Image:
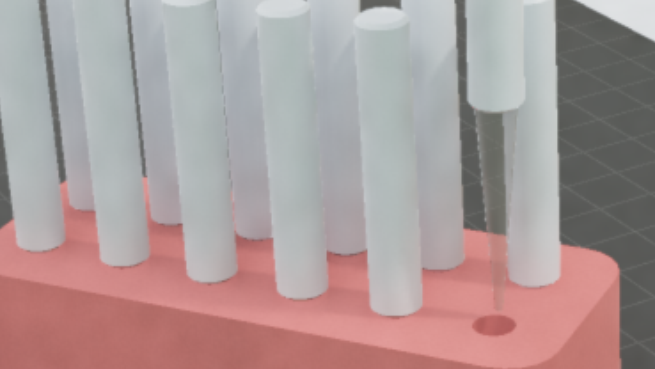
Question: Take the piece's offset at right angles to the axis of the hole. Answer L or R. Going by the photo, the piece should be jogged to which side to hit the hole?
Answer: L
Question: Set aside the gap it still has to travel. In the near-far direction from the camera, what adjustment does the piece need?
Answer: Move it nearer the camera.
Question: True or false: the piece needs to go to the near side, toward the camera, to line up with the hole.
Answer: True
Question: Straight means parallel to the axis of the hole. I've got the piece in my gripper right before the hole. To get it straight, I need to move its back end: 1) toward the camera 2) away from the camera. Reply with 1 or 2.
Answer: 2
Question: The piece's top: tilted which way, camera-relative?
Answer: Toward the camera.
